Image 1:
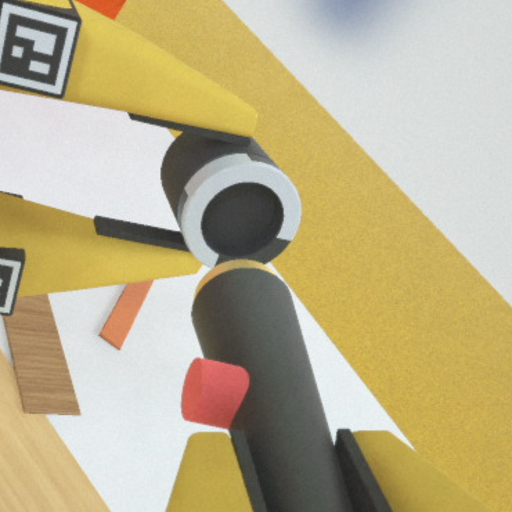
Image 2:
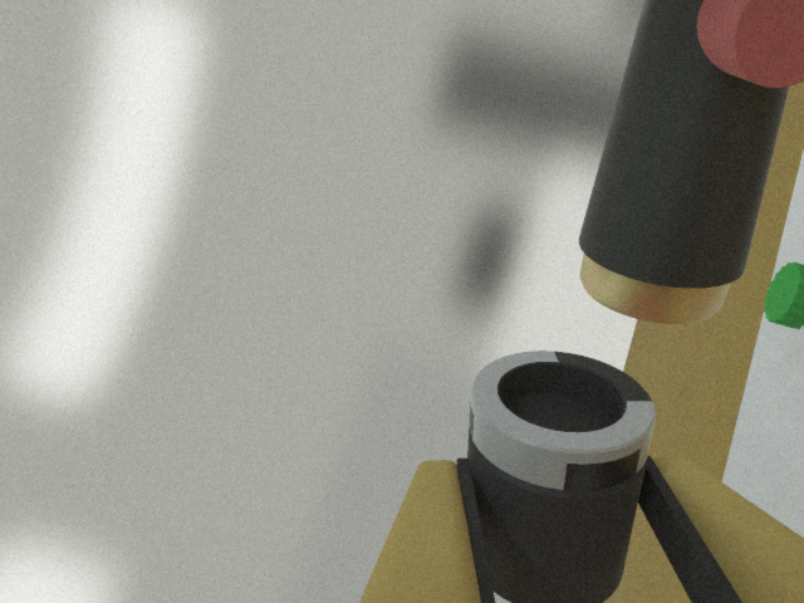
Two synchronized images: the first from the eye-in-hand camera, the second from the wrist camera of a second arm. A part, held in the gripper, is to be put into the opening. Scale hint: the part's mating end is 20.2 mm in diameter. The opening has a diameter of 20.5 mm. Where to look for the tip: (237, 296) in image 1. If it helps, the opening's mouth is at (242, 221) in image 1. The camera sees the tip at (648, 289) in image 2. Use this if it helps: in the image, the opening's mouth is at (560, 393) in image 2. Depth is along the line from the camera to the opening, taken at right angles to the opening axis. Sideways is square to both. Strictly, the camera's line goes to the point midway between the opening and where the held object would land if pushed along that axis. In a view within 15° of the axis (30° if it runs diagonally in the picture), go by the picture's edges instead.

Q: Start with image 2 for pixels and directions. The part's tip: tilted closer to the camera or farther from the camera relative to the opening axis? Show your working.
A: If it were straight, the part would be seen about 68° from end-on
It's seen about 64° from end-on
Its back end leans 68 - 64 = 4° closer to the camera, so its tip points farther from the camera
Answer: farther

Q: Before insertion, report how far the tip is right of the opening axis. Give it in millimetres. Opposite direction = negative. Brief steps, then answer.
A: Tip at (648, 289), opening at (560, 393)
Gap along the axis ≈ 20.5 mm
Pushed straight in, it lands at (627, 404)
Its miss has a component of 67.8 px right
Scale that way ≈ 6.37 px/mm
Offset = 67.8 / 6.37 = 10.6 mm
Answer: 10.6

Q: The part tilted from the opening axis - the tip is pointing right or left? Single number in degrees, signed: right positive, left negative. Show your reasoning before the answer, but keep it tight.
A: Tip at (648, 289)
30 mm back along its center line: (703, 78)
If it were straight, that would be at (687, 75)
The difference has a component of 15.0 px right
At about 8.68 px/mm, that's 15.0 / 8.68 = 1.7 mm
Its back end leans asin(1.7 / 30) = 3° that way, so its tip points left
Answer: -3
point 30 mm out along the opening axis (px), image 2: (582, 222)
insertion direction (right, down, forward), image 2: [0.01, 0.91, 0.42]
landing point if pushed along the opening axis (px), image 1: (216, 253)
